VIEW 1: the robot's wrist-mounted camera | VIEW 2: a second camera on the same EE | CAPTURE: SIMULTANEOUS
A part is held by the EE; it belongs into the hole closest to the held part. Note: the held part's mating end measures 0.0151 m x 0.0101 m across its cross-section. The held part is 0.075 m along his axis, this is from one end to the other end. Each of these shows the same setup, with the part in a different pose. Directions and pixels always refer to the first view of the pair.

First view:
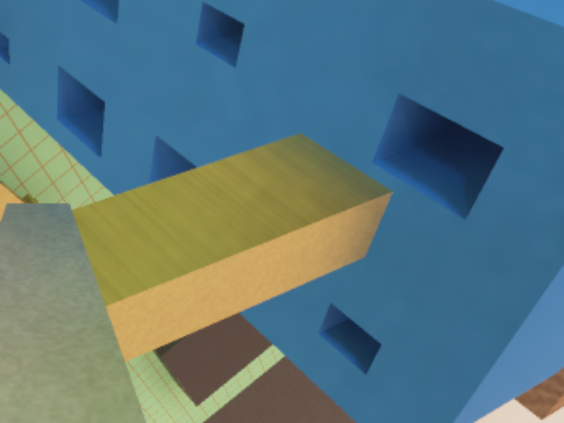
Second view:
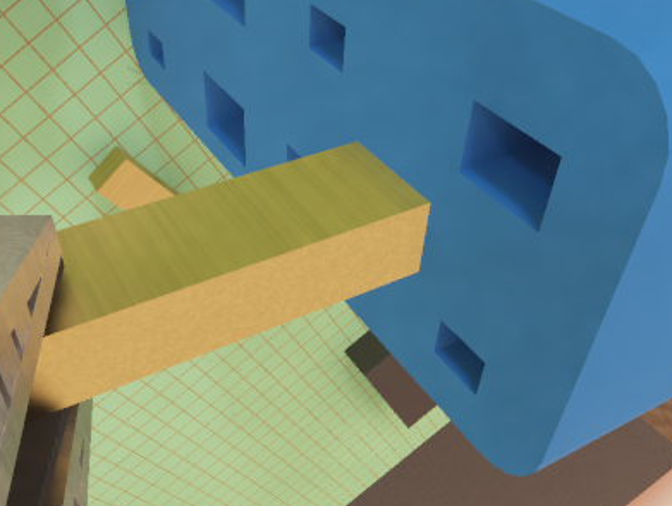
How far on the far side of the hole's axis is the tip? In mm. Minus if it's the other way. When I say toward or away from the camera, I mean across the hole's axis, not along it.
0.0

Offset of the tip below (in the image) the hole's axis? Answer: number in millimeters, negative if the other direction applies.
0.0

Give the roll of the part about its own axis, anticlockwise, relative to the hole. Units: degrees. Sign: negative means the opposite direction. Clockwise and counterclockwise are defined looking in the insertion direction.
0.0

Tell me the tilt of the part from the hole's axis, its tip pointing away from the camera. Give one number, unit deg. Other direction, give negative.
0.0

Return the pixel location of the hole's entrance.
[431, 155]

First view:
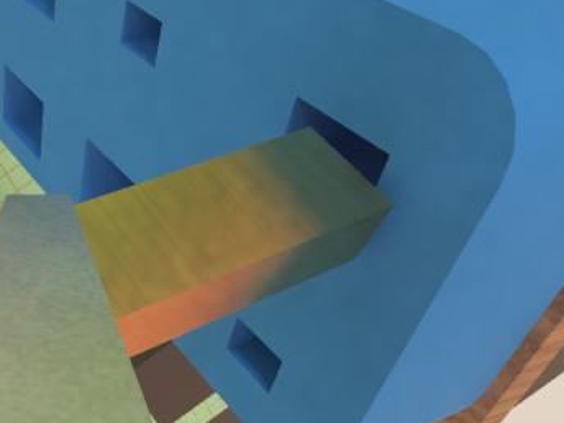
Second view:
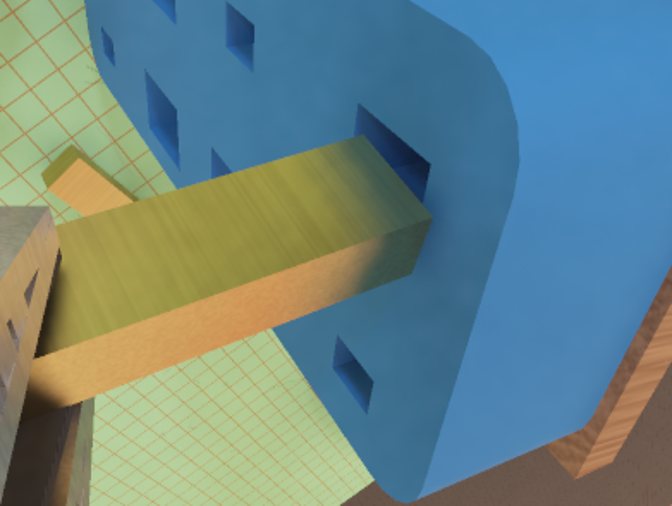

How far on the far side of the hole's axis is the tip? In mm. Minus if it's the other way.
-1.9

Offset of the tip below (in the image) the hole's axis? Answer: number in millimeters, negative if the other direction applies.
4.1

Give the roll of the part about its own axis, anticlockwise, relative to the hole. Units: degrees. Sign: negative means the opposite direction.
-11.3

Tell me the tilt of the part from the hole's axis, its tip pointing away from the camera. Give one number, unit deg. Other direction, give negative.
-0.3

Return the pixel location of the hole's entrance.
[325, 162]

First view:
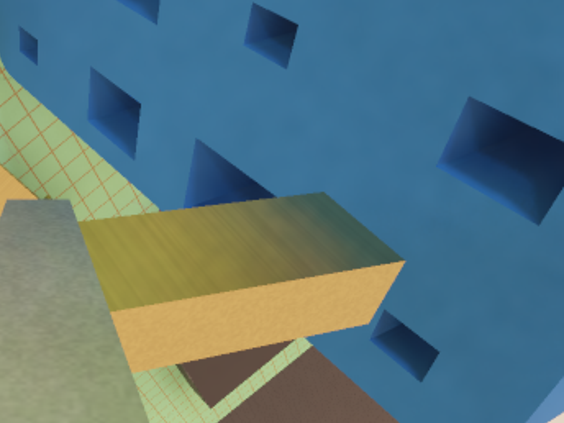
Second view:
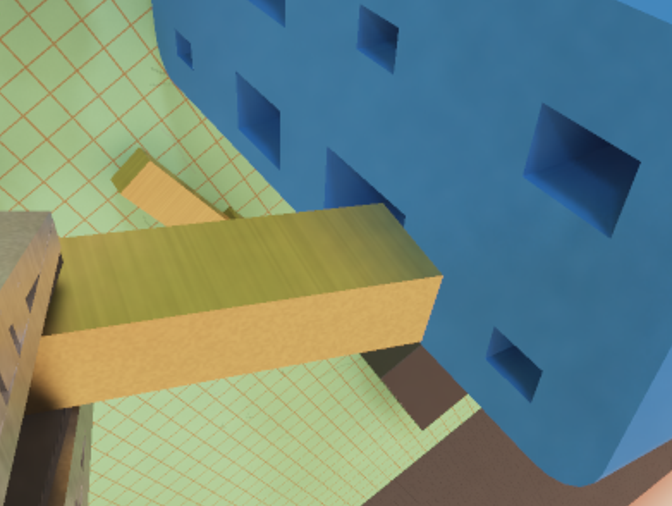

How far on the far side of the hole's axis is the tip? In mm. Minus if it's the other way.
5.6

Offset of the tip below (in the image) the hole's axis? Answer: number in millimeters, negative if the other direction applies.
3.6

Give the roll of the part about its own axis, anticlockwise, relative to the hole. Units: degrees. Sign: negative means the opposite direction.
0.0

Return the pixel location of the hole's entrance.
[503, 160]
